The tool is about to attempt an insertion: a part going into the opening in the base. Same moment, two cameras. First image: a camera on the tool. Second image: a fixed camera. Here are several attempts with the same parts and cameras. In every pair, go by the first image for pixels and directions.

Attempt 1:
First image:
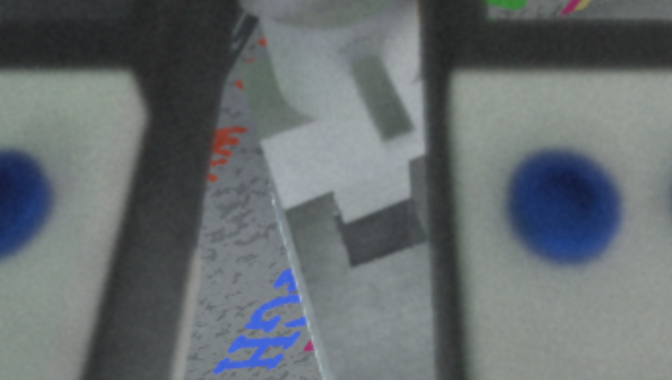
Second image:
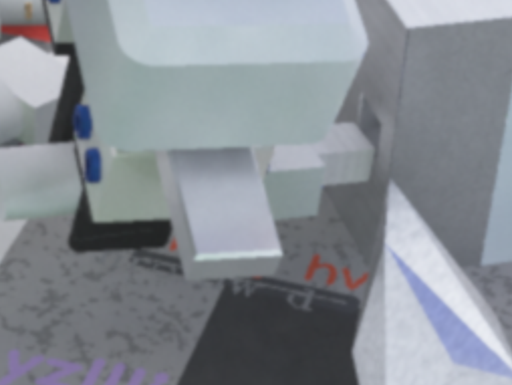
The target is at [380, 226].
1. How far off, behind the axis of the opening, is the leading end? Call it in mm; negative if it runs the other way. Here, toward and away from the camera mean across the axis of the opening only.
5.0
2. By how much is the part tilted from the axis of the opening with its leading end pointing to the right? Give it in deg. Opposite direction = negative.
3
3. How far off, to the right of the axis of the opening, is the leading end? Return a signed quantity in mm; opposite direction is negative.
-1.2

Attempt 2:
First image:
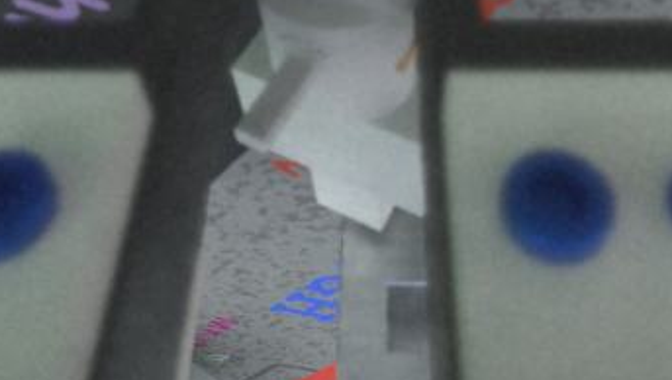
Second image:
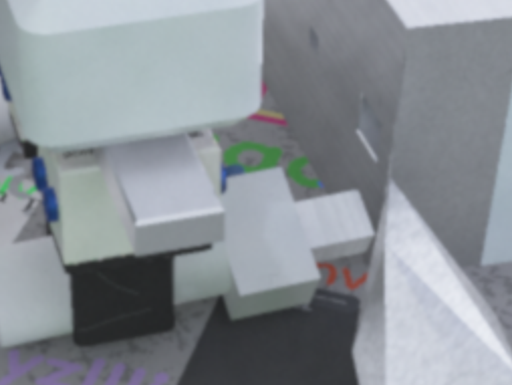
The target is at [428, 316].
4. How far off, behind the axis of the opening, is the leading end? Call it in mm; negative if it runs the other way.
13.5
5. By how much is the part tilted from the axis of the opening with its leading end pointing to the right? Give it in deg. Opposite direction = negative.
3
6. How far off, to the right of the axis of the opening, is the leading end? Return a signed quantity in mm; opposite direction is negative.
-9.0

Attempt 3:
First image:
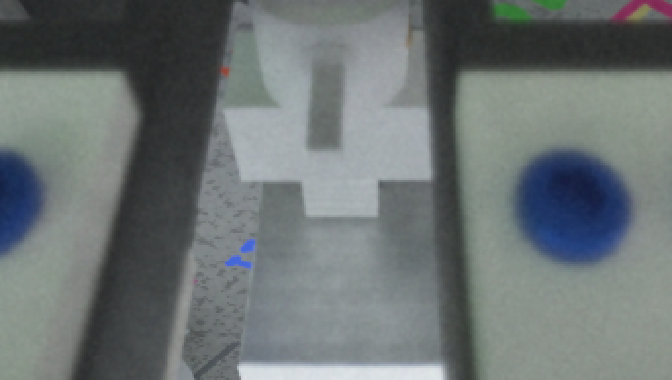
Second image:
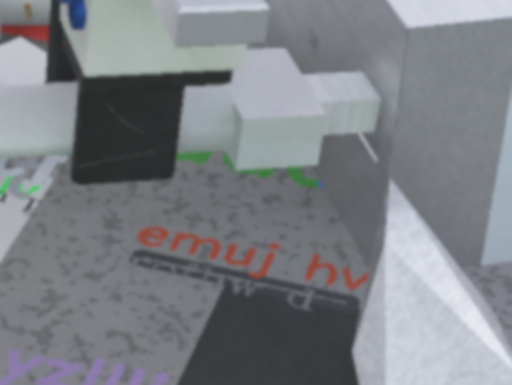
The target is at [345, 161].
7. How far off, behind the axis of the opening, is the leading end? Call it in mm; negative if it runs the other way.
-5.4
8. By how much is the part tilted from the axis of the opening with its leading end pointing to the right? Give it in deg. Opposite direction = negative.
1
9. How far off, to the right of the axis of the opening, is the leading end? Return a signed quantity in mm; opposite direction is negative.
-0.4

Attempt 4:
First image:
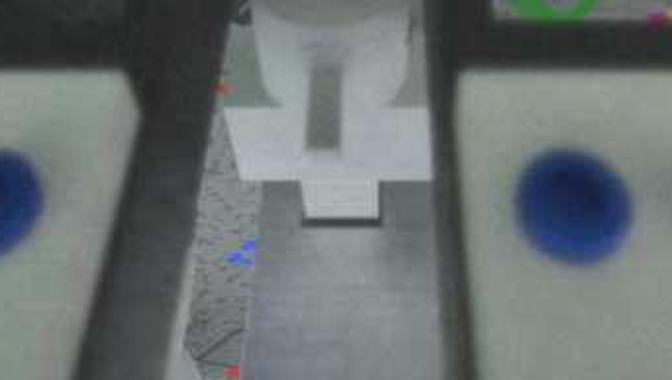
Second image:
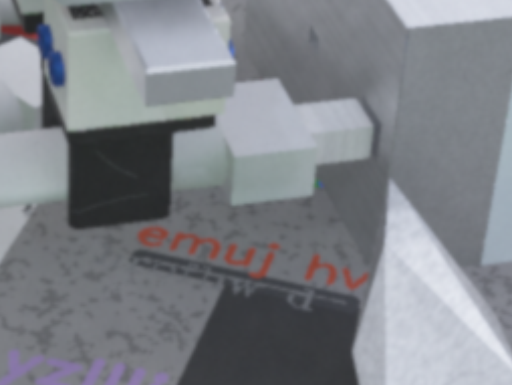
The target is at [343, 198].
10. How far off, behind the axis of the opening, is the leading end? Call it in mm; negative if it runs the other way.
0.0
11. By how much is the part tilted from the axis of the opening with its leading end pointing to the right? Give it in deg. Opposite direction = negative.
0
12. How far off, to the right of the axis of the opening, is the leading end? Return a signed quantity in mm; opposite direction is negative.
0.0

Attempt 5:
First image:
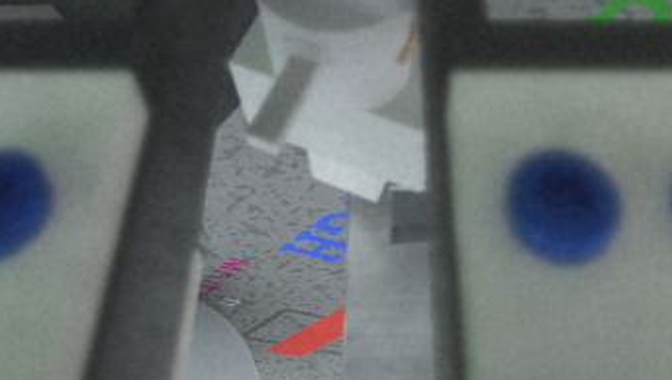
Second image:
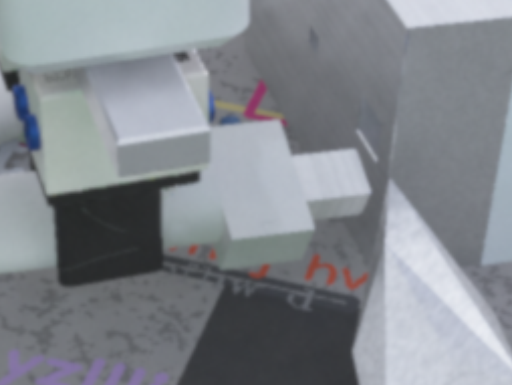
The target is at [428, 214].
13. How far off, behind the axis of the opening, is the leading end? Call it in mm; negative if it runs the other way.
3.8
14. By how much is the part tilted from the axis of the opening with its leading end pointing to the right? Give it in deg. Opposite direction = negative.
2
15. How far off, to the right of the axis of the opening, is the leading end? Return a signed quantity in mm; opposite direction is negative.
-10.0
